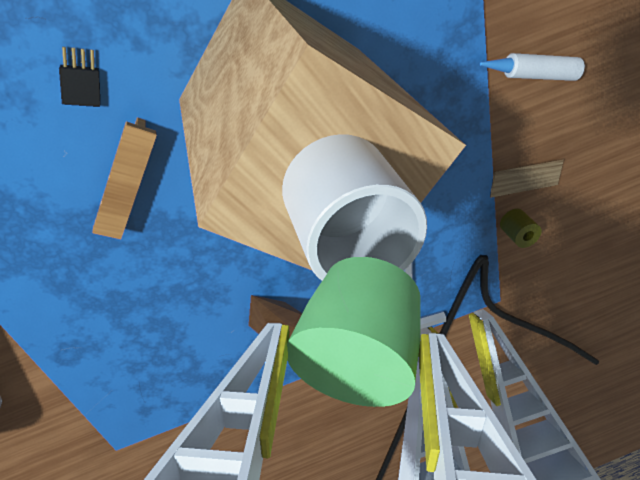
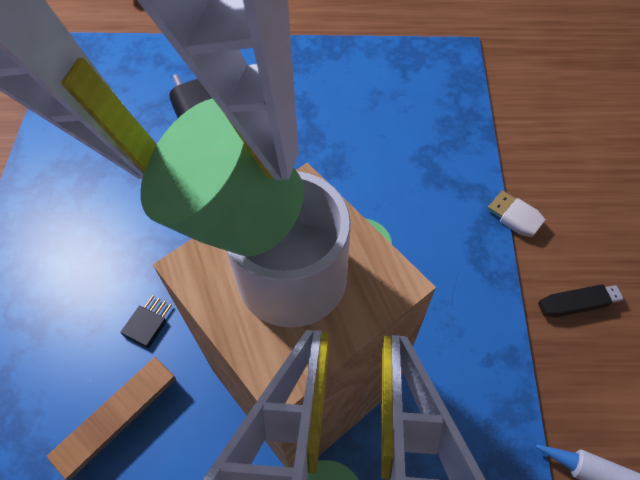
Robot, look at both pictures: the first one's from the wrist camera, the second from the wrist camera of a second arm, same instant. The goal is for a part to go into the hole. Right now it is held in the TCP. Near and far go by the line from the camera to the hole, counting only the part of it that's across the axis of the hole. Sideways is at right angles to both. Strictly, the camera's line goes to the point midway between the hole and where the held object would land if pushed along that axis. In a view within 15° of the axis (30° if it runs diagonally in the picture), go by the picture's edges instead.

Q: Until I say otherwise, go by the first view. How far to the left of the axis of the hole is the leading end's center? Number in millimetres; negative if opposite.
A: 5.2
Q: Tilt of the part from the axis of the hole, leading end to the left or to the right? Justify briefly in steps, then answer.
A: Leading end at [372, 290]
20 mm back along its center line: [351, 358]
If it were straight, that would be at [403, 349]
The difference has a component of 49.8 px to the left
At about 4.55 px/mm, that's 49.8 / 4.55 = 10.9 mm
Its back end leans asin(10.9 / 20) = 33° that way, so its leading end points to the right
=> right
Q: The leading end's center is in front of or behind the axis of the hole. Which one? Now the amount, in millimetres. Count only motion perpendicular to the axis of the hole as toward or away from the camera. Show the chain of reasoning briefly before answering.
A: The first view: leading end at [372, 290], hole at [368, 241]
The second view: leading end at [262, 209], hole at [285, 221]
Let g be the gap along the axis, d the offset away from the first view's camera, and s the offset to the right in the first view
s ≈ -5.2 mm
In the first view it looks 11.0 mm out along the axis: 0.65 g + 0.76 d + 0.02 s = 11.0
In the second view it looks 3.6 mm out along the axis: 0.53 g - 0.85 d + 0.03 s = 3.6
Solving: g = 12.9 mm, d = 3.6 mm
=> behind, 3.6 mm
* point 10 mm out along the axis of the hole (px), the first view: [382, 264]
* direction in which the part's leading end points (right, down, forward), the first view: [0.29, -0.68, 0.67]
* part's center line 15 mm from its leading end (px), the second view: [217, 177]
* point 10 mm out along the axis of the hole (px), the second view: [283, 199]
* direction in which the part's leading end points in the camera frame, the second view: [0.56, 0.40, 0.73]
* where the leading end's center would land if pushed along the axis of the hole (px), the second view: [267, 237]
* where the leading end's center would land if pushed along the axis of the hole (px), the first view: [356, 260]
